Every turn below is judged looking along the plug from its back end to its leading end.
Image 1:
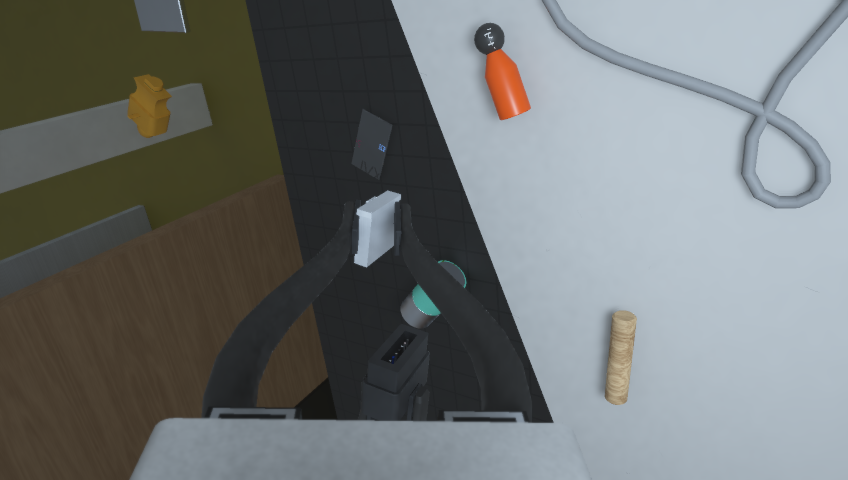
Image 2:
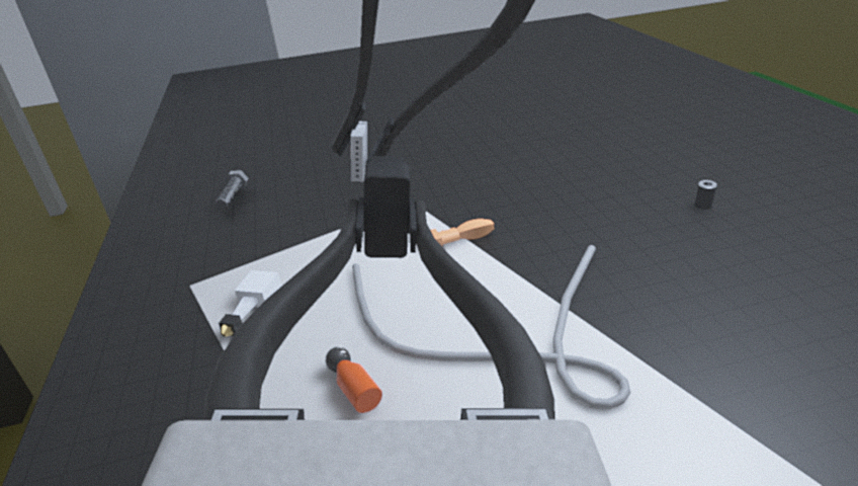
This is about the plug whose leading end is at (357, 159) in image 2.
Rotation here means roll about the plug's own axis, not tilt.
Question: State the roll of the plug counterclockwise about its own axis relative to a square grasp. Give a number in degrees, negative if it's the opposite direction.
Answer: -27
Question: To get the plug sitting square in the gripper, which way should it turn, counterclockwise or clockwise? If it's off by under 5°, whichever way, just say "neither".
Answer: Counterclockwise
